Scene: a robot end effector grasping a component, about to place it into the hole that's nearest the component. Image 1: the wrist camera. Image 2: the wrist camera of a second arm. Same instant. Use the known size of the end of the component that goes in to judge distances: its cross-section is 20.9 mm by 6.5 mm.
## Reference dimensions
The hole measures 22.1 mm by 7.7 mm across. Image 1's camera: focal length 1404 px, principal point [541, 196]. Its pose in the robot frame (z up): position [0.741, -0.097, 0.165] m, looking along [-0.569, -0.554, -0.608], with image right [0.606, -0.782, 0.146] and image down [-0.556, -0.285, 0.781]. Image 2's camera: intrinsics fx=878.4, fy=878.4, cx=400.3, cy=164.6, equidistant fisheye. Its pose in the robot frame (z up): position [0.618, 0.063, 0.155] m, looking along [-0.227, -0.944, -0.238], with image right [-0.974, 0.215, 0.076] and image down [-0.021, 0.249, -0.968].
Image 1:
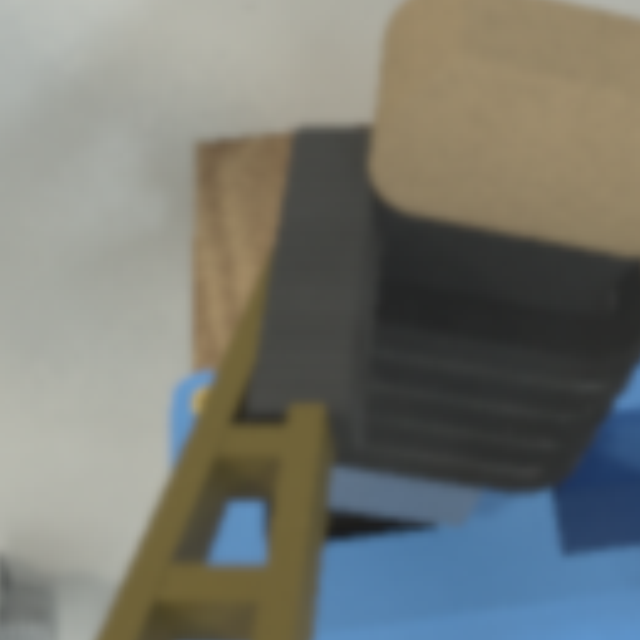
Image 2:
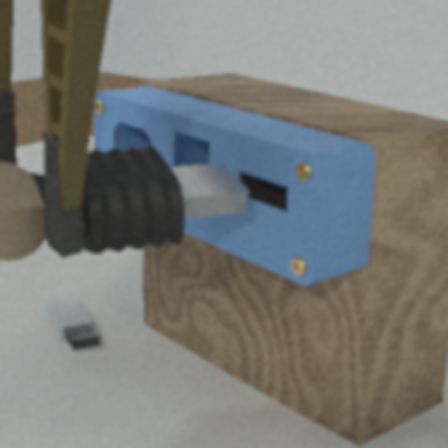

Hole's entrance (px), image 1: [350, 512]
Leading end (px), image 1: [382, 493]
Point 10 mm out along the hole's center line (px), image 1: [341, 477]
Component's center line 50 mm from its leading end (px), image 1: [491, 253]
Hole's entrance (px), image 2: [262, 191]
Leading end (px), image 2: [235, 186]
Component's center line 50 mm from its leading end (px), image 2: [71, 202]
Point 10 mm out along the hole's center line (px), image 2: [237, 196]
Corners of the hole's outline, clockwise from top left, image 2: [239, 170], [288, 187], [287, 212], [239, 194]
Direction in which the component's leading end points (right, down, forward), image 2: [0.84, -0.08, 0.53]
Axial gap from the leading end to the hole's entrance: 6.9 mm
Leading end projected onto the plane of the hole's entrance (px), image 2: [252, 183]
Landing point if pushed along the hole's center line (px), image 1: [387, 517]

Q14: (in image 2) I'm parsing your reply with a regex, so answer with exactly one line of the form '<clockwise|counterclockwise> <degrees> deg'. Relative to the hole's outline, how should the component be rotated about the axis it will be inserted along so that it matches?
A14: counterclockwise 8.8 deg

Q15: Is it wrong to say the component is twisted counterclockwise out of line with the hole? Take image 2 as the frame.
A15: Yes

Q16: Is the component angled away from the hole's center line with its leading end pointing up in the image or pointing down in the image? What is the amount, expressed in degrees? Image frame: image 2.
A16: Down, 5.2°

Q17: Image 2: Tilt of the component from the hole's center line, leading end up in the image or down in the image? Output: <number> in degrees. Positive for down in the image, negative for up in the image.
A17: +5.2

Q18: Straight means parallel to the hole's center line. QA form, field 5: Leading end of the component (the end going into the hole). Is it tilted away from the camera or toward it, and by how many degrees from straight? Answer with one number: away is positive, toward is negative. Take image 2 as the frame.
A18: -16.6°

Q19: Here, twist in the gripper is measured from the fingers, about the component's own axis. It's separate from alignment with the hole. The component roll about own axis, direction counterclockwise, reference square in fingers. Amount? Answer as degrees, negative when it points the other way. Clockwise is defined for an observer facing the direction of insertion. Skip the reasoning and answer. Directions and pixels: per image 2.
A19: +0.1

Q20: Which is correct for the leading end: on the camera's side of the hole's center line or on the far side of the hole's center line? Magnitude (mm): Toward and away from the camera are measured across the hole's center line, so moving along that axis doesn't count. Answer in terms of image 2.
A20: Far side, 3.9 mm

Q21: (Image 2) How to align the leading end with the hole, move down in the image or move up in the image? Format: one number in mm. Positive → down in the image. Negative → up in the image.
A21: +2.9

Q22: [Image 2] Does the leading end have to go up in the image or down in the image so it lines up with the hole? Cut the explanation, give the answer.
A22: Down
